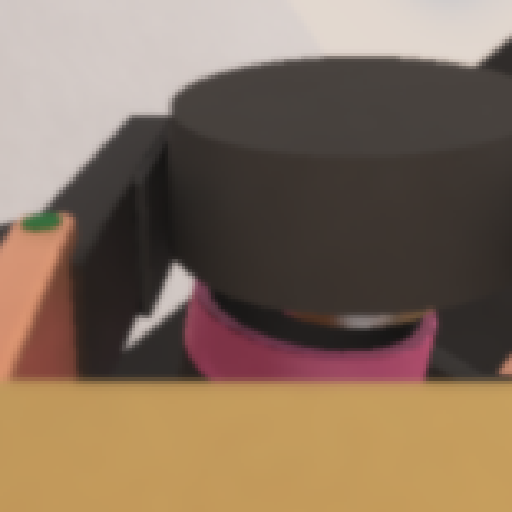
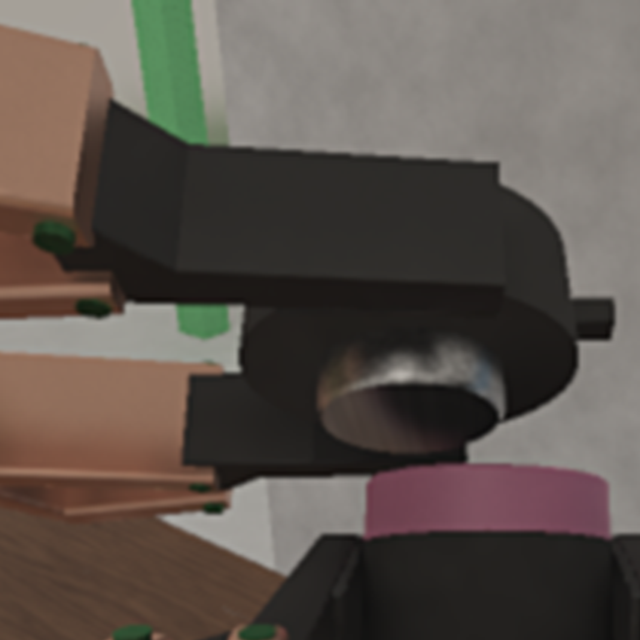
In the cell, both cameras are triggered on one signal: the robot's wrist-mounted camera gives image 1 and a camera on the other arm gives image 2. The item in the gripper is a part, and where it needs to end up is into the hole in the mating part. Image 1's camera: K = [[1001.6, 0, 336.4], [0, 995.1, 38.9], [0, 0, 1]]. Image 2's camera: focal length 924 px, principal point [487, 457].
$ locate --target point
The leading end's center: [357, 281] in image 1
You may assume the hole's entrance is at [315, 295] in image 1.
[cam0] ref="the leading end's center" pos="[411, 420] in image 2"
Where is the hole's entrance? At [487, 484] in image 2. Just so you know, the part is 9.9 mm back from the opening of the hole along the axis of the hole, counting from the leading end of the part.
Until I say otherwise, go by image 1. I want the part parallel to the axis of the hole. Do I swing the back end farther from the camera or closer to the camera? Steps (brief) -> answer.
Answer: If it were straight, the part would be seen about 66° from end-on
It's seen about 64° from end-on
Its back end leans 66 - 64 = 2° closer to the camera, so its leading end points farther from the camera
=> farther
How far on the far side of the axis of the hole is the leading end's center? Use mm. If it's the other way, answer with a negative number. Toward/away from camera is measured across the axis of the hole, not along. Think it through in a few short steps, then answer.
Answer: Image 1: leading end at [357, 281], hole at [315, 295]
Image 2: leading end at [411, 420], hole at [487, 484]
Let g be the gap along the axis, d the offset away from image 1's camera, and s the offset to the right in image 1
s ≈ 6.4 mm
In image 1 it looks 3.3 mm out along the axis: 0.9 g + 0.43 d - 0.01 s = 3.3
In image 2 it looks -12.8 mm across the axis (right is positive): 1.0 d + 0.03 s = -12.8
Solving: g = 9.9 mm, d = -13.0 mm
=> -13.0
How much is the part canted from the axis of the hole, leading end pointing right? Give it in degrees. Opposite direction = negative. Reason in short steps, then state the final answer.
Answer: Leading end at [357, 281]
30 mm back along its center line: [356, 97]
If it were straight, that would be at [392, 99]
The difference has a component of 35.9 px left
At about 6.63 px/mm, that's 35.9 / 6.63 = 5.4 mm
Its back end leans asin(5.4 / 30) = 10° that way, so its leading end points right
=> +10
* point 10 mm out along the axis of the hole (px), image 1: [325, 241]
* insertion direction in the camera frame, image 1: [-0.17, 0.97, 0.19]
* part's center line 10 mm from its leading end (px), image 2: [411, 367]
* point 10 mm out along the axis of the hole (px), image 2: [487, 428]
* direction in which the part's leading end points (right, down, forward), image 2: [0.04, 0.93, -0.36]
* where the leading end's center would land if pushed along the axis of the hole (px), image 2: [410, 478]
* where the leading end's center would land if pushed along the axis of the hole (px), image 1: [346, 338]
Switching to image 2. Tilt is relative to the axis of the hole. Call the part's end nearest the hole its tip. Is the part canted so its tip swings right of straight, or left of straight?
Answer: Right
